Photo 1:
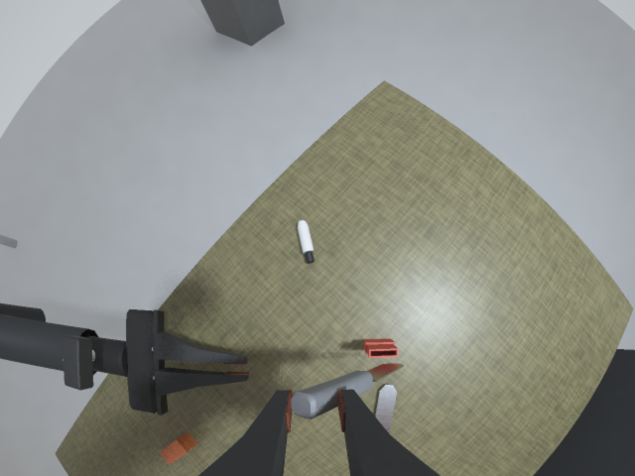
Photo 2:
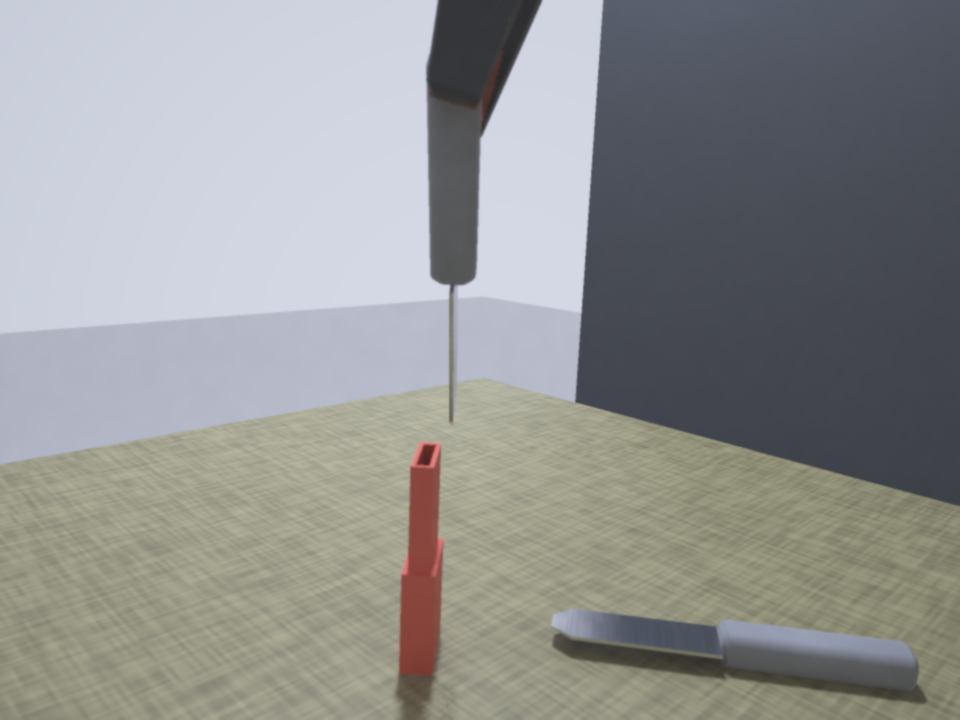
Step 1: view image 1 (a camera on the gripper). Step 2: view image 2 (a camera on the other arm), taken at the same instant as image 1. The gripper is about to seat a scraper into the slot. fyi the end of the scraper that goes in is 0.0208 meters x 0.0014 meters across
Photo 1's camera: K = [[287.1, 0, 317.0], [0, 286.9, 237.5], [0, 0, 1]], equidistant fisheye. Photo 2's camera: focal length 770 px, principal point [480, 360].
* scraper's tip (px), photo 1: [395, 363]
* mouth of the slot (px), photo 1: [383, 353]
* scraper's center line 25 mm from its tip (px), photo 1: [385, 369]
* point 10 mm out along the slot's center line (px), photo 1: [384, 354]
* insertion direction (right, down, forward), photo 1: [0.13, 0.25, 0.96]
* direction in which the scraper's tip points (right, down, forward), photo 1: [0.59, 0.20, 0.78]
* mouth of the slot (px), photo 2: [426, 454]
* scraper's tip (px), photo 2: [453, 417]
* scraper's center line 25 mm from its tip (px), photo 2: [453, 366]
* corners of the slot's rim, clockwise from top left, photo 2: [423, 443], [436, 444], [429, 465], [415, 464]
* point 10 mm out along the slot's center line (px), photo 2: [427, 427]
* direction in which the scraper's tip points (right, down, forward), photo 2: [-0.03, 0.76, 0.65]
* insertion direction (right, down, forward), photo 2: [-0.04, 0.98, 0.20]
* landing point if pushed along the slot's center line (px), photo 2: [452, 446]
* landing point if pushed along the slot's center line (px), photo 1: [394, 361]
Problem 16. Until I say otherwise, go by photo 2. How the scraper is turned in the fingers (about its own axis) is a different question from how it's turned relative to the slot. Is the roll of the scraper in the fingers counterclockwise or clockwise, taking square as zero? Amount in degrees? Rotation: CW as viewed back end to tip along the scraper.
0°
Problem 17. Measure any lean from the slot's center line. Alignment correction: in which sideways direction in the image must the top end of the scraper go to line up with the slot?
Right
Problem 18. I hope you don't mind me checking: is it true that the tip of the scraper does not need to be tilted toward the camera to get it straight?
No
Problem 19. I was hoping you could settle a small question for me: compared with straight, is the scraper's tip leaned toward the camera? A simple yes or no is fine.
No
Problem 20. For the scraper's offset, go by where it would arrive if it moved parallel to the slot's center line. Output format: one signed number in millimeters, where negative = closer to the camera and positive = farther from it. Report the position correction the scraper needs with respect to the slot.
-9.6
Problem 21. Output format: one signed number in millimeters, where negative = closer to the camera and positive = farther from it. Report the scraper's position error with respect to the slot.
9.6
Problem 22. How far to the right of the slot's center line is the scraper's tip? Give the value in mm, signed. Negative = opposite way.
9.3
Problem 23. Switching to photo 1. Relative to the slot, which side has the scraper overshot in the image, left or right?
Right
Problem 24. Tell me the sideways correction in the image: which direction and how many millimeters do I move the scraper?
Left, 10.3 mm
